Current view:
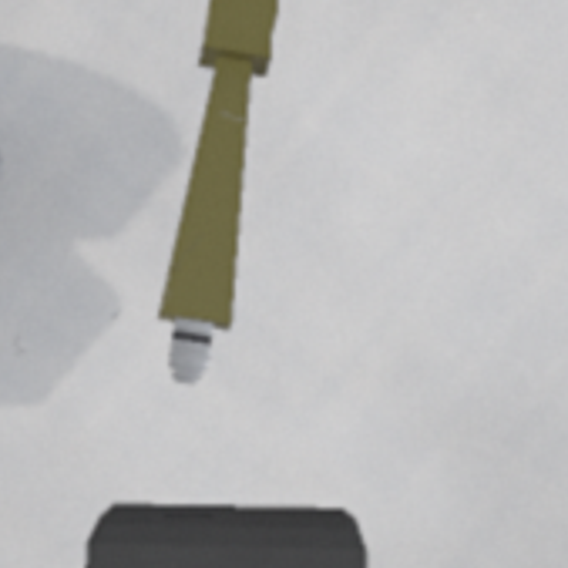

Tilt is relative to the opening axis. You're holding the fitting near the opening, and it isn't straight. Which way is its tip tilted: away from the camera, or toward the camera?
toward

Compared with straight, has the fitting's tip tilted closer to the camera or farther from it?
Closer to the camera.

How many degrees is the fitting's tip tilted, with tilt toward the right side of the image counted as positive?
-8°

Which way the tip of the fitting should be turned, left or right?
It should be turned to the right.

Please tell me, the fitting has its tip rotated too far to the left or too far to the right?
Too far to the left.

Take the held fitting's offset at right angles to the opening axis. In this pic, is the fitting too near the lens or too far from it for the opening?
Too far

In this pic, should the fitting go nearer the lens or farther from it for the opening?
Nearer

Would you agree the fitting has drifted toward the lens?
No
